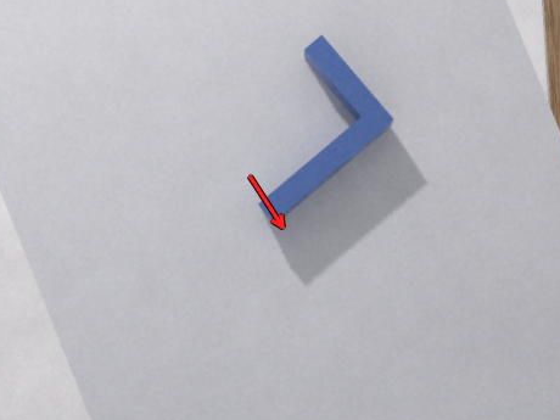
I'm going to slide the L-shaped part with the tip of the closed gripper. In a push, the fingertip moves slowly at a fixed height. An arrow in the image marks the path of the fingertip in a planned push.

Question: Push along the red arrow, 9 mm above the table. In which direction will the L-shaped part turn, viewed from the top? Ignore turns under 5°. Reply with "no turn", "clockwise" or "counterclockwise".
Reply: counterclockwise

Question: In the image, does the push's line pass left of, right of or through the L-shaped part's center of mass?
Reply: Left of it

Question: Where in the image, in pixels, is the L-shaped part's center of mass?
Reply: (331, 134)

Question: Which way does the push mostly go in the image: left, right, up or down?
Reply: down
